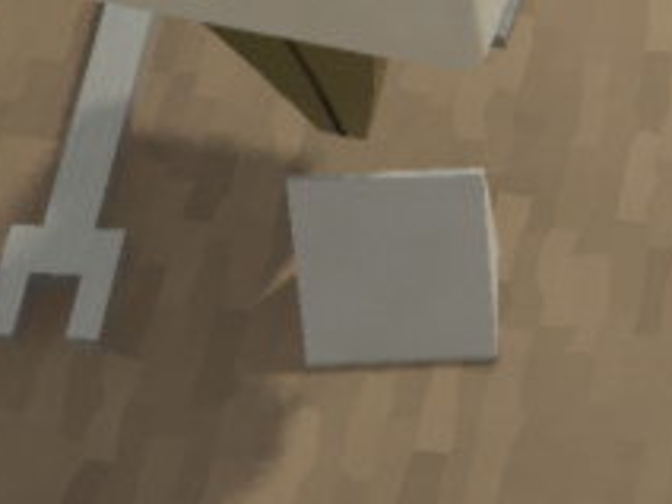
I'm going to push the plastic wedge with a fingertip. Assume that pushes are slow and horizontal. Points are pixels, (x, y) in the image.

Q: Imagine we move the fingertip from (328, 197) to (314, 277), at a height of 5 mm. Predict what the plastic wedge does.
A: It slides, and turns counterclockwise by about 40° (seen from above).
